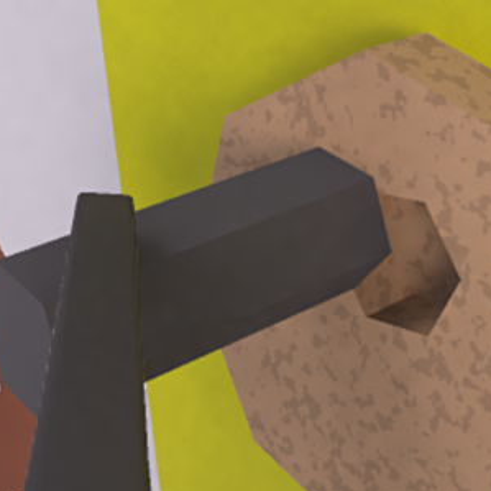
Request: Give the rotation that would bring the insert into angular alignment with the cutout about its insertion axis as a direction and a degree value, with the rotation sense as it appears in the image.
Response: anticlockwise 16 deg
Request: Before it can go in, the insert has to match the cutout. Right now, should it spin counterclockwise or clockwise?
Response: counterclockwise
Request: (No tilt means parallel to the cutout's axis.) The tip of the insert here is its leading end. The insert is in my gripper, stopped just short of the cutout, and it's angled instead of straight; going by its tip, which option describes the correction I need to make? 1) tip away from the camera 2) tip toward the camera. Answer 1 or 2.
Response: 1
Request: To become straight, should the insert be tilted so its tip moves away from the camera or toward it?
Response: It should be tilted so its tip moves away from the camera.
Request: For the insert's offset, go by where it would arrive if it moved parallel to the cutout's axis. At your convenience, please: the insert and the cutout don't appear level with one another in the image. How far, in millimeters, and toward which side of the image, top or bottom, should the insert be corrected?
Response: Toward the bottom, 10.3 mm
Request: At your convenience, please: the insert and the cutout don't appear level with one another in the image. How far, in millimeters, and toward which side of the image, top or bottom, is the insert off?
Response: Toward the top, 10.3 mm
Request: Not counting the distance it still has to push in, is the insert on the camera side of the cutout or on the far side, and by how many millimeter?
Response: On the far side, 7.1 mm.
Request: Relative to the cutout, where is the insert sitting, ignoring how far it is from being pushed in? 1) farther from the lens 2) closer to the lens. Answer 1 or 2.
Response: 1
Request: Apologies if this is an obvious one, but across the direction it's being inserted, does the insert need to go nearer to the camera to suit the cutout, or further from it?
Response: nearer
